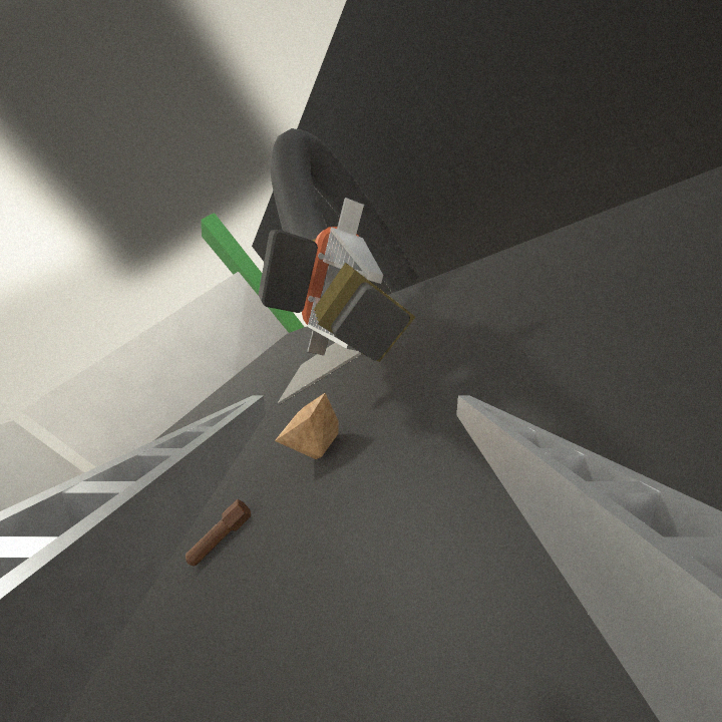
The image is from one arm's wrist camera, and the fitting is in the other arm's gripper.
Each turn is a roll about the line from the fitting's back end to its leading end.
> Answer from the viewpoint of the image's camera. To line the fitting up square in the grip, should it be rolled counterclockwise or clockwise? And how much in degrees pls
19° counterclockwise
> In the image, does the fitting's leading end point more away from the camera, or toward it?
Toward
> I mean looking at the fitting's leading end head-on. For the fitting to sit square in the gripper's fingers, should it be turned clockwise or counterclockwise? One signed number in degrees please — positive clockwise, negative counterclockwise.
-19
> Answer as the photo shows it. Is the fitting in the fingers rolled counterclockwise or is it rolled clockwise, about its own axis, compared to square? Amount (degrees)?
19° clockwise
